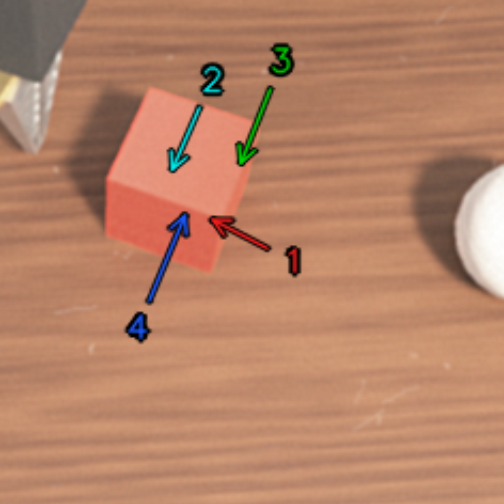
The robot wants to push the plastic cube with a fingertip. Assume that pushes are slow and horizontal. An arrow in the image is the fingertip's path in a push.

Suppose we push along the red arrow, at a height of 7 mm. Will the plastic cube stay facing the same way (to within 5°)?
Yes
